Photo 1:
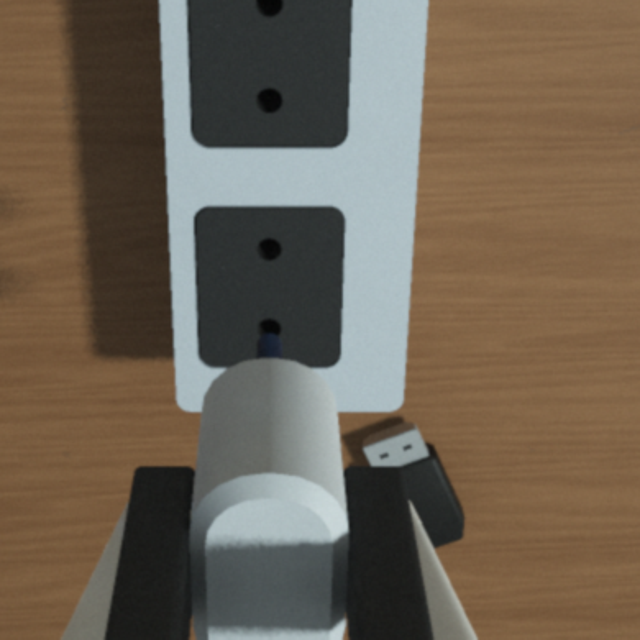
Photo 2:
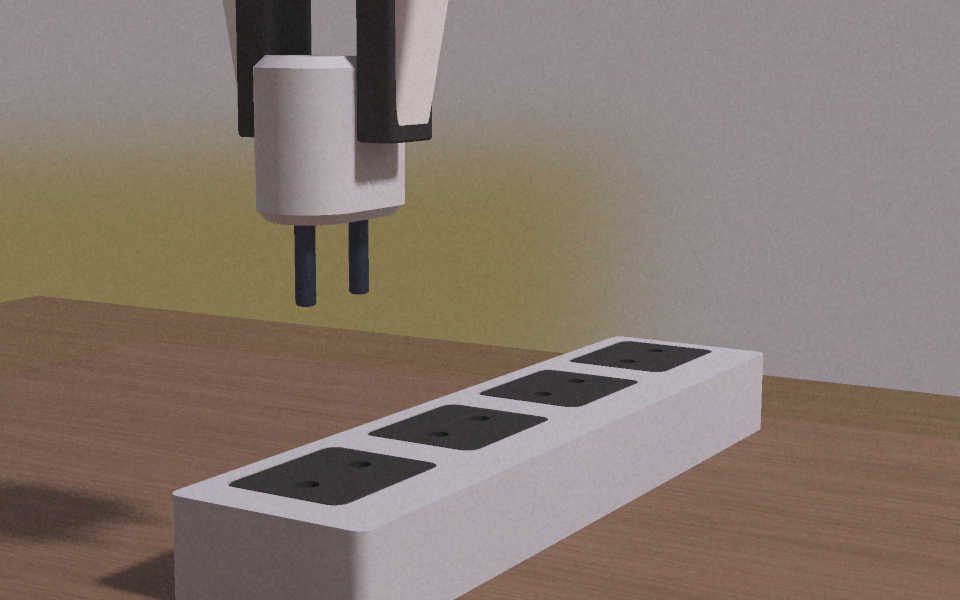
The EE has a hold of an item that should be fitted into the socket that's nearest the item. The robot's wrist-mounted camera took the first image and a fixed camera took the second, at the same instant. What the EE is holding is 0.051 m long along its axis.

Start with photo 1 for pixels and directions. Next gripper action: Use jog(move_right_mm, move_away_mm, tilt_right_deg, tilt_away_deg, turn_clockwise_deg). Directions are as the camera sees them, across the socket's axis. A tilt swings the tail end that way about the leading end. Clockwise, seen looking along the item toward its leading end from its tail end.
jog(0.0, 0.3, 0, 0, 0)
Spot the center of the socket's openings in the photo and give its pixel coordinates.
[269, 290]
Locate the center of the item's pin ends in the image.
[269, 388]
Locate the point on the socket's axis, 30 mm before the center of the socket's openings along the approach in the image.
[269, 365]
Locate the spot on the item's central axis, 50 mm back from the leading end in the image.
[269, 585]
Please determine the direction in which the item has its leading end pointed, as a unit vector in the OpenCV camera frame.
[0.00, -0.43, 0.90]
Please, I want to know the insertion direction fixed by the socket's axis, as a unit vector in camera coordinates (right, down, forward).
[0.00, -0.43, 0.90]
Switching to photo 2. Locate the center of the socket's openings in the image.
[334, 474]
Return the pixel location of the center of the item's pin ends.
[333, 299]
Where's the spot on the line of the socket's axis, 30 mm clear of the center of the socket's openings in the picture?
[332, 338]
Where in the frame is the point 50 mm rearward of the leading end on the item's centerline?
[330, 62]
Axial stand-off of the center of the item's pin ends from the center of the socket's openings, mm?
38 mm
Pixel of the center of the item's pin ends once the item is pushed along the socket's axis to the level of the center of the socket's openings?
[334, 473]
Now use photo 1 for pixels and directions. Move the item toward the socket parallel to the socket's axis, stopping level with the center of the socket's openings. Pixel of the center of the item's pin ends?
[269, 288]
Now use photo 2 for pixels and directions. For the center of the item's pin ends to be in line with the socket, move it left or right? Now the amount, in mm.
0 mm
